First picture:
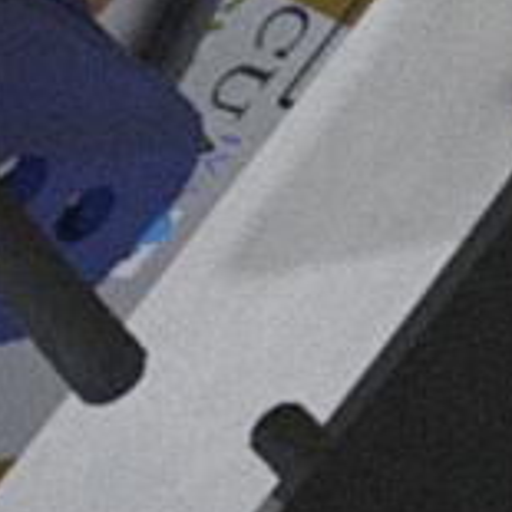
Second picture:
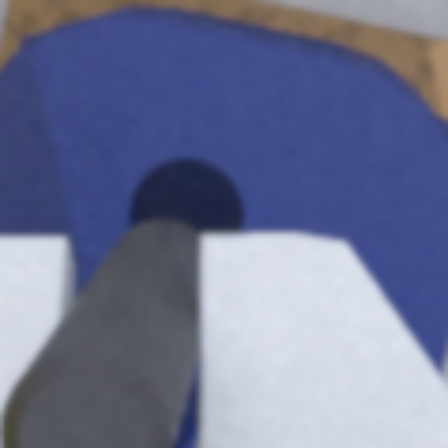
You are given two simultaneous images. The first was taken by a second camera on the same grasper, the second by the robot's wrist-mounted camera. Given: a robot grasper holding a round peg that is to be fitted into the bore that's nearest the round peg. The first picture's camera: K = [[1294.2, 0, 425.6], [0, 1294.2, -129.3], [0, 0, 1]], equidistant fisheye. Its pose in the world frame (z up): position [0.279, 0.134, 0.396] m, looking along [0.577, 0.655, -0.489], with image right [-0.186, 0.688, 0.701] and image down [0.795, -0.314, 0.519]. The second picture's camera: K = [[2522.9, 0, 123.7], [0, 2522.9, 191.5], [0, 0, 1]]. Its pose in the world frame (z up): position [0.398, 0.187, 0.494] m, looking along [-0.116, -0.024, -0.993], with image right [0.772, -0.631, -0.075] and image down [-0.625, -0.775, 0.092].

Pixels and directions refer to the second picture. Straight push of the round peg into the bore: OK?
Yes. It's lined up and straight, so slide it straight in.
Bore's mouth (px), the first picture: (85, 215)
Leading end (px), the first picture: (269, 419)
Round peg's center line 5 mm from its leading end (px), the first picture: (307, 458)
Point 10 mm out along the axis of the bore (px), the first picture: (147, 283)
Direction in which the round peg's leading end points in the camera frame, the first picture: [-0.70, -0.52, 0.49]
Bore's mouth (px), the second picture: (186, 215)
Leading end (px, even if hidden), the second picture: (163, 275)
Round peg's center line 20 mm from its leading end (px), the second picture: (137, 328)
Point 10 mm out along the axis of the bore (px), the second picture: (177, 232)
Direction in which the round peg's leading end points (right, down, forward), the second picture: [0.08, -0.09, 0.99]
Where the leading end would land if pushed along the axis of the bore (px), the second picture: (189, 221)
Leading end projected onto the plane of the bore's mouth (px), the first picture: (82, 216)
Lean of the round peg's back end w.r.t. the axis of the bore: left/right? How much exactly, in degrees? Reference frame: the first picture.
0°
